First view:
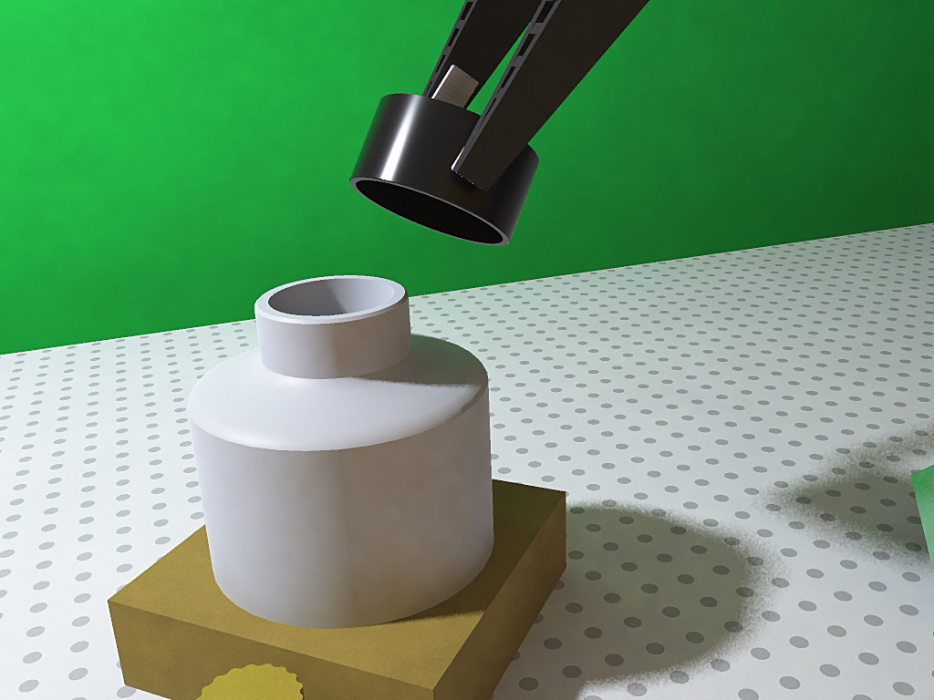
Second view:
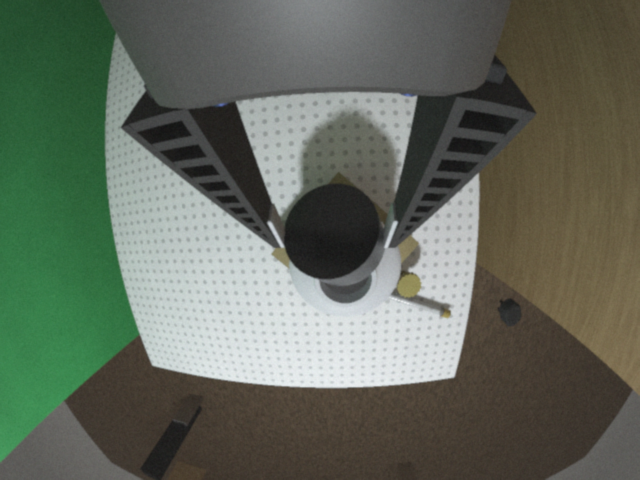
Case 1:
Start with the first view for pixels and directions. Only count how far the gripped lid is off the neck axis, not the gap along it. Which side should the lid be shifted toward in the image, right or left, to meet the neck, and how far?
Left, 32.8 mm
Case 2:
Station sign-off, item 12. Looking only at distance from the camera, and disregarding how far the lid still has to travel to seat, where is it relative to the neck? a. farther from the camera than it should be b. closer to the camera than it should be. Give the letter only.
a
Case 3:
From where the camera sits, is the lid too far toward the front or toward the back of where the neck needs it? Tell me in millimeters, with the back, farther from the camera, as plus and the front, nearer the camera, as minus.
+8.7 mm
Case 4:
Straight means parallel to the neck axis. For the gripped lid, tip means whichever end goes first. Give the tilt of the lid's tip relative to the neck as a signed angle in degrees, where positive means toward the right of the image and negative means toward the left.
-25°
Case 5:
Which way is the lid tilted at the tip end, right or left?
Left
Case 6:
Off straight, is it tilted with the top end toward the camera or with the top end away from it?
Top away
